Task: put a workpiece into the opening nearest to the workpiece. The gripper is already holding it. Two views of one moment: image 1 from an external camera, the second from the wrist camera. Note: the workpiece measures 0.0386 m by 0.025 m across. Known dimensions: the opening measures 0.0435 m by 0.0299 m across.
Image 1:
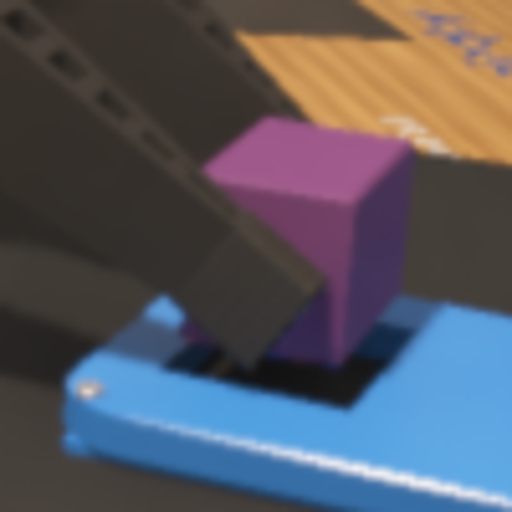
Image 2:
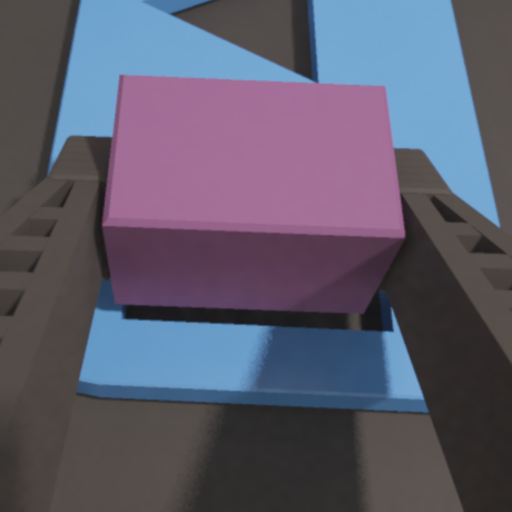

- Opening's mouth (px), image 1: [293, 349]
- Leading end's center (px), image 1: [293, 319]
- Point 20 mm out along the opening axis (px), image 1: [310, 226]
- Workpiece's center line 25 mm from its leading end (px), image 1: [307, 164]
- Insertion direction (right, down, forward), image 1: [-0.14, 0.94, 0.31]
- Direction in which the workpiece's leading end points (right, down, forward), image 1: [-0.10, 0.95, 0.30]
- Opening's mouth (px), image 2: [257, 244]
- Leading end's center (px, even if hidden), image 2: [239, 240]
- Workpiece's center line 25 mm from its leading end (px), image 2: [253, 153]
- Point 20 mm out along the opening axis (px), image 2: [269, 176]
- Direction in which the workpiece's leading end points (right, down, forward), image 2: [-0.03, 0.53, 0.85]
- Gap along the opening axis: 3.7 mm
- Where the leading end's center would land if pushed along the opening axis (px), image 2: [237, 251]
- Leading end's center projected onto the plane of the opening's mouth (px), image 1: [290, 341]
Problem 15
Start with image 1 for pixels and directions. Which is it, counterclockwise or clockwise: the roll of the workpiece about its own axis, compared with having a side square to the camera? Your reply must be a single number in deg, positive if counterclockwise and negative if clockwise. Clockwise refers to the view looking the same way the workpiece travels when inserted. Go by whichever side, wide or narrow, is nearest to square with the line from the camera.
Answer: -14
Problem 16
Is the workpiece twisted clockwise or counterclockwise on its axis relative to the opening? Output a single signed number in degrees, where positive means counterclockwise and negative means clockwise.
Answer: 1
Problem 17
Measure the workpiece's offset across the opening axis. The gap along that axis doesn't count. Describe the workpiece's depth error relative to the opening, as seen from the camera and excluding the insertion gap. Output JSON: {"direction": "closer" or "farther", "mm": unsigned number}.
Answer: {"direction": "farther", "mm": 3.6}
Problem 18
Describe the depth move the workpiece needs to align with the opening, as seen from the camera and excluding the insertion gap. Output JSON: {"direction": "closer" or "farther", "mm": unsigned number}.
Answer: {"direction": "closer", "mm": 3.6}
